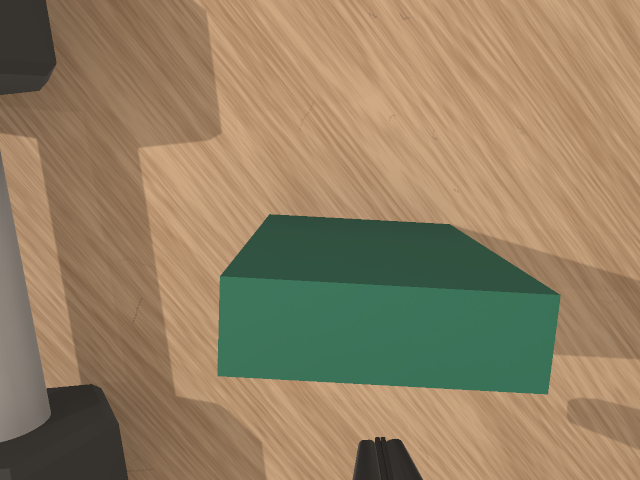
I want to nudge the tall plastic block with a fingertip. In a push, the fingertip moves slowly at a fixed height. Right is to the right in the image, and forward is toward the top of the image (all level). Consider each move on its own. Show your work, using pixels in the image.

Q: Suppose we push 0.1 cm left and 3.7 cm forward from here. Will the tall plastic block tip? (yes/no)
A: Center of mass: (367, 277)
Path: (380, 454) to (377, 291)
The push is 7.5 cm up, and the edge of the base is 0.9 cm past the center of mass.
Tipping takes table friction over about 0.1, and most tables have more.
Answer: yes

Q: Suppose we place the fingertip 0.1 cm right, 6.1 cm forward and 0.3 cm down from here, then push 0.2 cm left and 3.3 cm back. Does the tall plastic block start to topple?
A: Center of mass: (367, 277)
Path: (387, 173) to (375, 328)
The push is 7.2 cm up, and the edge of the base is 0.9 cm past the center of mass.
Tipping takes table friction over about 0.1, and most tables have more.
Answer: Yes.
